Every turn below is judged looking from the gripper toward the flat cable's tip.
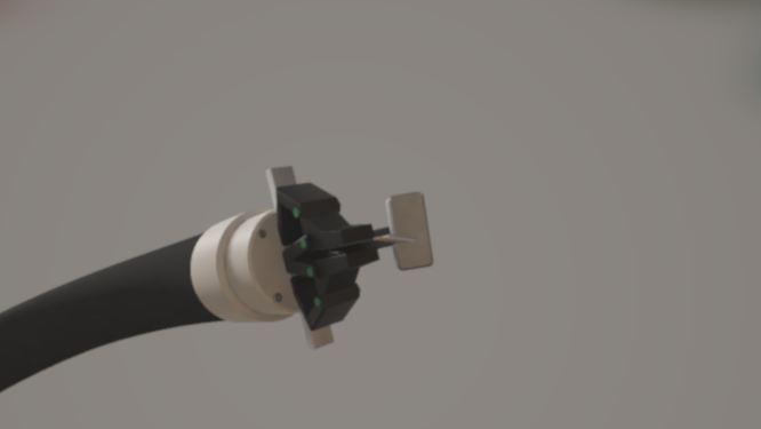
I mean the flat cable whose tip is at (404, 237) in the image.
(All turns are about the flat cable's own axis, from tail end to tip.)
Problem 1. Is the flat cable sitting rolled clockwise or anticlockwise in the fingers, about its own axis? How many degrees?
anticlockwise, 15°
